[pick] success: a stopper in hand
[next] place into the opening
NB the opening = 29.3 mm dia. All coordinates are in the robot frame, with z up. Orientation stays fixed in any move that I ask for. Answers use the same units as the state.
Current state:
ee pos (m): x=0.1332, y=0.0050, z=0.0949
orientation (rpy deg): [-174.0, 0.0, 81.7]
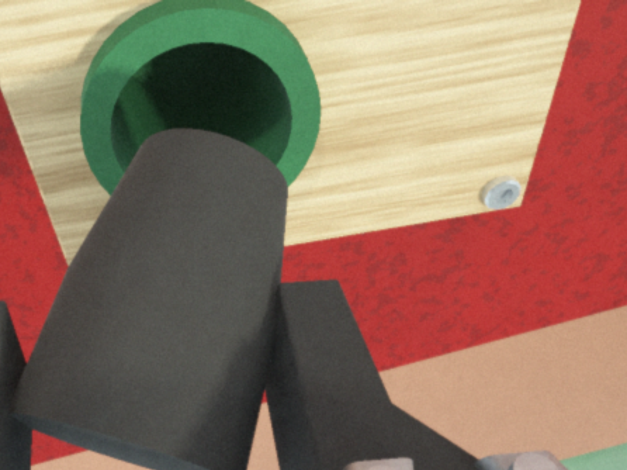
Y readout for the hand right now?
0.0050

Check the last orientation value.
[-174.0, 0.0, 81.7]

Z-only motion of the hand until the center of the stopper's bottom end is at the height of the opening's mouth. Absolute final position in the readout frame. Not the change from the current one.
x=0.1332, y=0.0050, z=0.0789
